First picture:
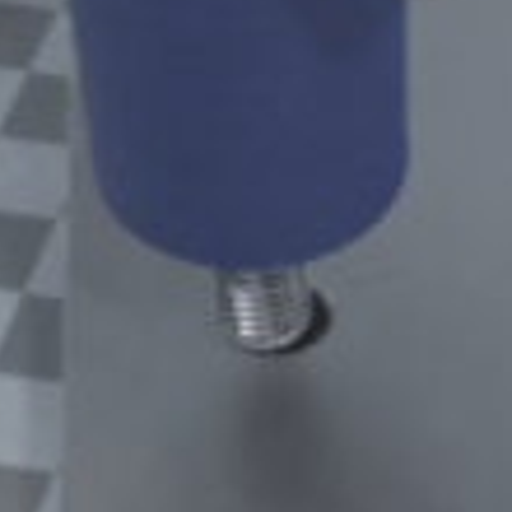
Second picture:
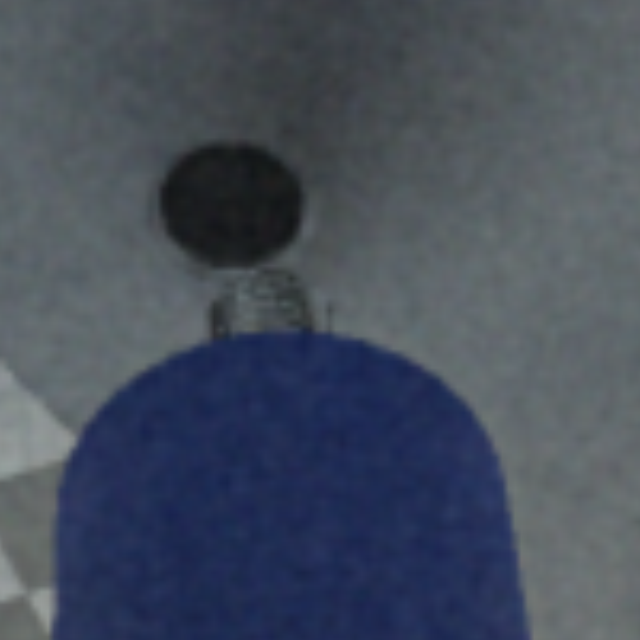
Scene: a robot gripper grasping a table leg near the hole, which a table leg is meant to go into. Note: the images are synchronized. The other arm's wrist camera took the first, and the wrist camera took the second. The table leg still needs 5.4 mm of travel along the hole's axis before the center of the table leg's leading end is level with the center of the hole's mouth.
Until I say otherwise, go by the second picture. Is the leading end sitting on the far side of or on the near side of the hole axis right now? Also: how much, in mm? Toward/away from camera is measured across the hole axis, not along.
far side, 4.2 mm
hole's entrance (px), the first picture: (278, 312)
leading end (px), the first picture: (264, 315)
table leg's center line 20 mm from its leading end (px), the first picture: (252, 156)
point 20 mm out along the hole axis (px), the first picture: (253, 154)
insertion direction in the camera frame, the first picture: [-0.03, 0.63, 0.78]
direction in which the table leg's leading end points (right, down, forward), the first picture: [-0.10, 0.61, 0.79]
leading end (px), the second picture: (269, 320)
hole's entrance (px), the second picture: (231, 213)
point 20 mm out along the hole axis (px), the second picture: (213, 394)
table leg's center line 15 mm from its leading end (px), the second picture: (278, 462)
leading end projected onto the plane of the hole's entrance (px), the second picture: (272, 274)
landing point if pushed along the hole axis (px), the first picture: (271, 355)

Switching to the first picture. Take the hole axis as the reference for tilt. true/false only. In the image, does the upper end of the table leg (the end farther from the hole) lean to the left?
false
